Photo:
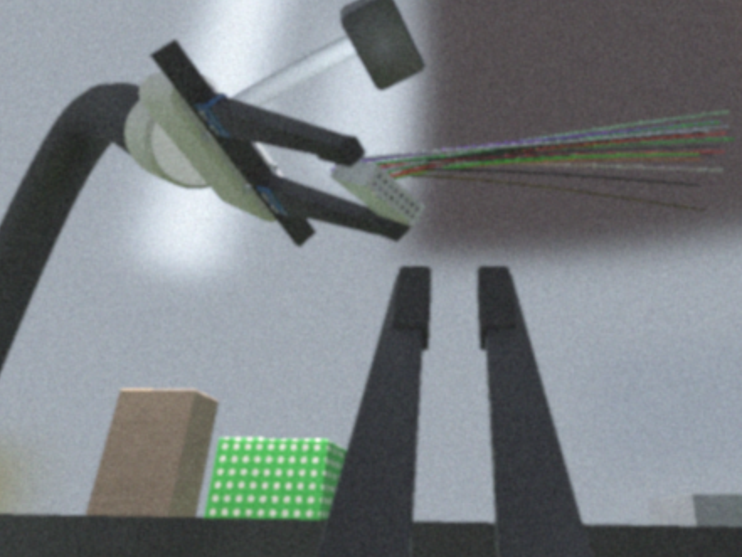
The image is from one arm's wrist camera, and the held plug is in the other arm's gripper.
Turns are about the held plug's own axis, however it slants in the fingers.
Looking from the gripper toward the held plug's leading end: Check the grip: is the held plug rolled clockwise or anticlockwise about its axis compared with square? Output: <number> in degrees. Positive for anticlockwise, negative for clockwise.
-17

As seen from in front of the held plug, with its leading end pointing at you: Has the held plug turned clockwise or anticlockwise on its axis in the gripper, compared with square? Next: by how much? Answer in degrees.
anticlockwise, 17°
